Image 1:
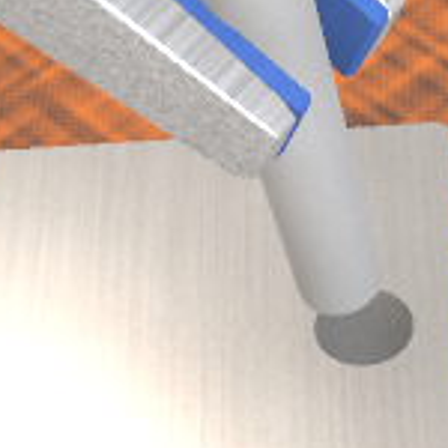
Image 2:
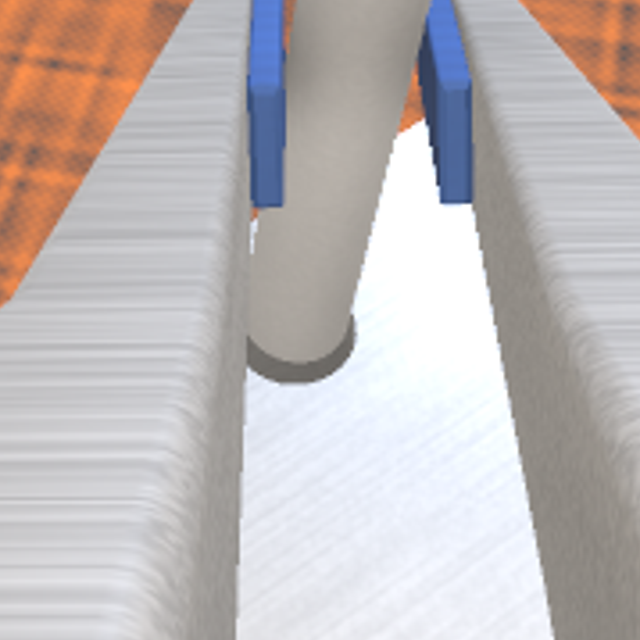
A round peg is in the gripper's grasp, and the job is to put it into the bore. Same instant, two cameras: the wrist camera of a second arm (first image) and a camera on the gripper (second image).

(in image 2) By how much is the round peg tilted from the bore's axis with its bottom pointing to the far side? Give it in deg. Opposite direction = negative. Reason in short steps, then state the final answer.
Bottom at [294, 314]
30 mm back along its center line: [338, 111]
If it were straight, that would be at [284, 97]
The difference has a component of 13.2 px to the near side
At about 9.62 px/mm, that's 13.2 / 9.62 = 1.4 mm
Its rear end leans asin(1.4 / 30) = 3° that way, so its bottom points to the far side
Answer: 3

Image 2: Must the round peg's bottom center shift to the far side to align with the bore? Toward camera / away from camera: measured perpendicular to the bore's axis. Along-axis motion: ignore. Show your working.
Image 2: bottom at [294, 314], bore at [294, 330]
Image 1: bottom at [340, 279], bore at [364, 326]
Let g be the gap along the axis, d the offset away from image 2's camera, and s the offset to the right in image 2
s ≈ 0.1 mm
In image 2 it looks 1.4 mm out along the axis: 0.56 g + 0.83 d = 1.4
In image 1 it looks 5.4 mm out along the axis: 0.65 g - 0.43 d - 0.62 s = 5.4
Solving: g = 6.6 mm, d = -2.8 mm
Answer: Yes

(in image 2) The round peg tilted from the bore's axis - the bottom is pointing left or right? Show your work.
Bottom at [294, 314]
30 mm back along its center line: [338, 111]
If it were straight, that would be at [284, 97]
The difference has a component of 53.7 px right
At about 12.57 px/mm, that's 53.7 / 12.57 = 4.3 mm
Its rear end leans asin(4.3 / 30) = 8° that way, so its bottom points left
Answer: Left
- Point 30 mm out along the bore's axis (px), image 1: [348, 127]
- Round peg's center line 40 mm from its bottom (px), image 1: [260, 10]
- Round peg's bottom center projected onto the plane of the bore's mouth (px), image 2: [296, 355]
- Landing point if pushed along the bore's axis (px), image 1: [343, 318]

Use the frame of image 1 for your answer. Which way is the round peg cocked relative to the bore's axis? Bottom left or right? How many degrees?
Right, 7 deg

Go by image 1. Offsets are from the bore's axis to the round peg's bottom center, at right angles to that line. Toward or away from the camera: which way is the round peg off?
Away from the camera
